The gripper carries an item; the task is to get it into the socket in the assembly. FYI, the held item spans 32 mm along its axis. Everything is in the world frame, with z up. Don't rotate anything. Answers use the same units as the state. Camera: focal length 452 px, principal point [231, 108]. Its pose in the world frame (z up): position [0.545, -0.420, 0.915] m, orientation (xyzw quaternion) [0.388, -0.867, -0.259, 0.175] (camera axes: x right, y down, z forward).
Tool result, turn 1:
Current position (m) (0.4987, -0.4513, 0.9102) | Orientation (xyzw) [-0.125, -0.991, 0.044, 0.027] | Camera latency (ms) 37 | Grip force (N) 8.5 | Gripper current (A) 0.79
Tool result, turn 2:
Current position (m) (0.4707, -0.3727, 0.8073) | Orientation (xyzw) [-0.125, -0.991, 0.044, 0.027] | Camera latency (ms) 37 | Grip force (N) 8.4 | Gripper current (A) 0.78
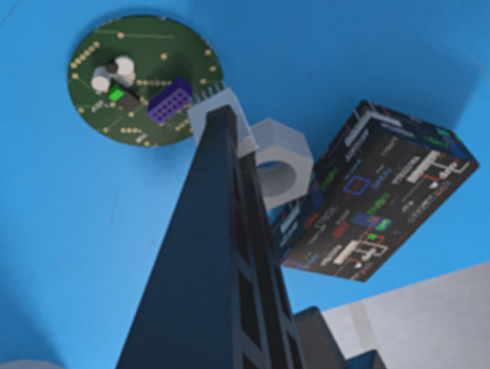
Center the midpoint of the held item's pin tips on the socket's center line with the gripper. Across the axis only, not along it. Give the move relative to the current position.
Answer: (0.0017, 0.0166, 0.0000)
